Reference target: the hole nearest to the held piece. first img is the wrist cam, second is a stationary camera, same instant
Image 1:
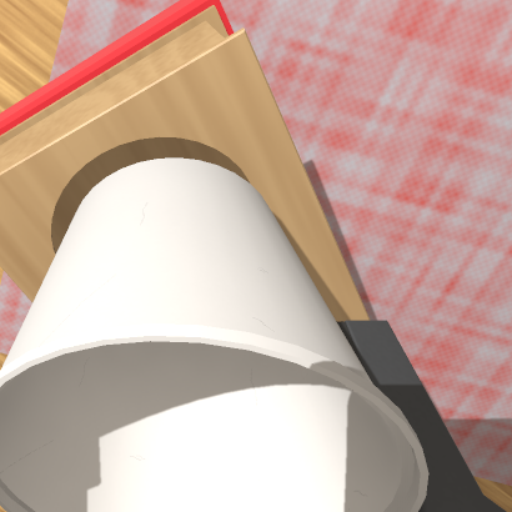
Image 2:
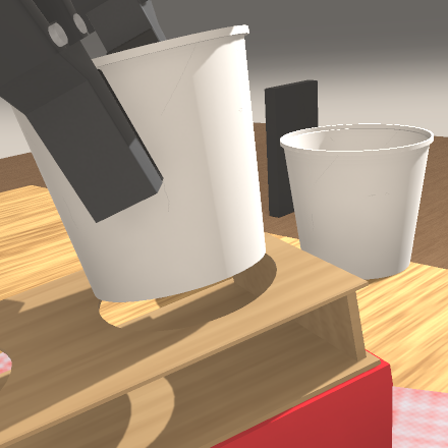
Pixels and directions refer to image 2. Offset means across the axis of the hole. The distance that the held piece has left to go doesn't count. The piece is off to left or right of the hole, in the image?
Left

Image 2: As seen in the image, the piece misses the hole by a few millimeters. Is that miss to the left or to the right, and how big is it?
To the left, 1 mm

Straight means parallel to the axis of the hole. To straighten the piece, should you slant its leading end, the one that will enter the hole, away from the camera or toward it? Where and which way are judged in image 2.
away

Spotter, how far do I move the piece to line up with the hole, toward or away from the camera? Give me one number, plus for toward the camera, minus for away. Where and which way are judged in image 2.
-3 mm

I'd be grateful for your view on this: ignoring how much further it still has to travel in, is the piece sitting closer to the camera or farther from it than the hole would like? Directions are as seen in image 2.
closer

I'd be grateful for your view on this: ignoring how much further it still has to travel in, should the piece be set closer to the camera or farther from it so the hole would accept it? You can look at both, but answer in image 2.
farther
